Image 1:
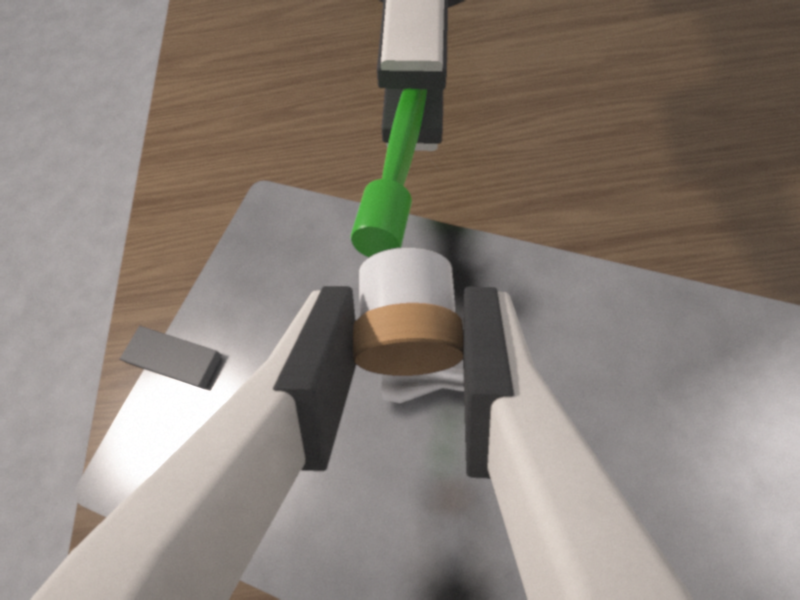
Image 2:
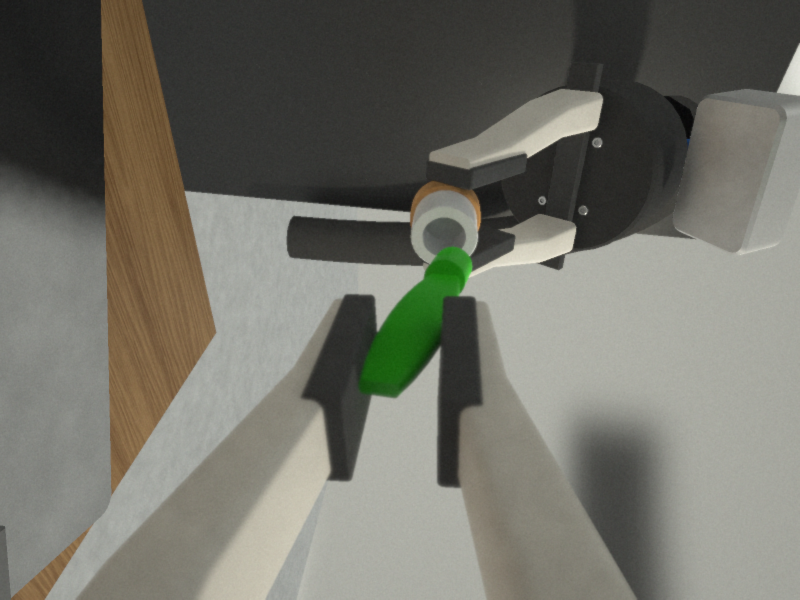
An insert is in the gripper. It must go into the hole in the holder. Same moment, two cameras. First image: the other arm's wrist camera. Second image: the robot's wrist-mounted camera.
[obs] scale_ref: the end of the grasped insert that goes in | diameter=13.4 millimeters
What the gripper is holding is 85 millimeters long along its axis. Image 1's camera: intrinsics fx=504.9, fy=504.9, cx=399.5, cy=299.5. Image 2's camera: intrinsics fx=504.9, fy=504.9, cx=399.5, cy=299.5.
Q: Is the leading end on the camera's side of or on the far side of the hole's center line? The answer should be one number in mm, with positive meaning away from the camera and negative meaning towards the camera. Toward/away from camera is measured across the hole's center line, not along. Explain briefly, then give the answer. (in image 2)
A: Image 2: leading end at [453, 265], hole at [444, 237]
Image 1: leading end at [375, 243], hole at [405, 270]
Let g be the gap along the axis, d the offset away from image 2's camera, and s the offset to the right in image 2
s ≈ 3.5 mm
In image 2 it looks 9.2 mm out along the axis: 0.43 g + 0.9 d - 0.02 s = 9.2
In image 1 it looks 7.3 mm out along the axis: 0.88 g - 0.01 d + 0.48 s = 7.3
Solving: g = 6.5 mm, d = 7.2 mm
Answer: +7.2
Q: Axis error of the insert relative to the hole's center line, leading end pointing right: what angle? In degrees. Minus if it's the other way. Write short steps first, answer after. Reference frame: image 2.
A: Leading end at [453, 265]
50 mm back along its center line: [420, 319]
If it were straight, that would be at [451, 356]
The difference has a component of 32.3 px left
At about 3.84 px/mm, that's 32.3 / 3.84 = 8.4 mm
Its back end leans asin(8.4 / 50) = 10° that way, so its leading end points right
Answer: +10
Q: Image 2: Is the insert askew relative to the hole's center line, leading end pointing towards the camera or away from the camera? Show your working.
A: Leading end at [453, 265]
50 mm back along its center line: [420, 319]
If it were straight, that would be at [451, 356]
The difference has a component of 31.1 px towards the camera
At about 3.06 px/mm, that's 31.1 / 3.06 = 10.2 mm
Its back end leans asin(10.2 / 50) = 12° that way, so its leading end points away from the camera
Answer: Away
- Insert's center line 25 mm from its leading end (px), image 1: [393, 177]
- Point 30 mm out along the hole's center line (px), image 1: [401, 177]
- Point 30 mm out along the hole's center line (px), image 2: [441, 281]
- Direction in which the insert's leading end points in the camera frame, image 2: [0.26, -0.34, 0.90]
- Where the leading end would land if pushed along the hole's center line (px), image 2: [453, 256]
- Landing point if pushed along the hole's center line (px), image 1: [375, 265]
